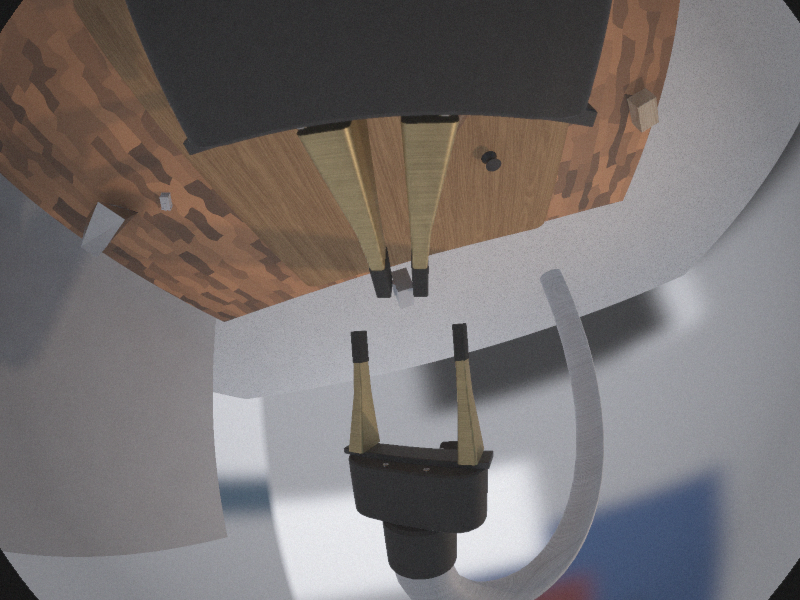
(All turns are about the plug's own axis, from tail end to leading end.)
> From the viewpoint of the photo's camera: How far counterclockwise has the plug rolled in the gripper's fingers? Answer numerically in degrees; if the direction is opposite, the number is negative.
+18
